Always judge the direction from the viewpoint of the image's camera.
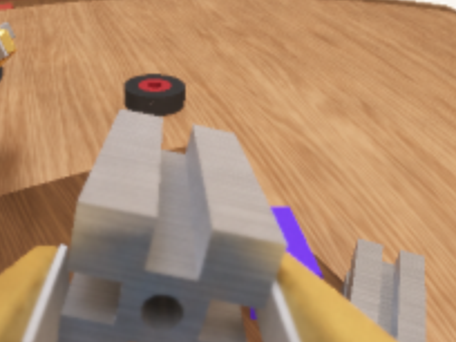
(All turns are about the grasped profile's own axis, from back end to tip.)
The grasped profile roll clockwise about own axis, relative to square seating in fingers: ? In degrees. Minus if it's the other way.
10.8
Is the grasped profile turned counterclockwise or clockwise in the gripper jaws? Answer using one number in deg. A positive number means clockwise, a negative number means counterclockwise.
10.8
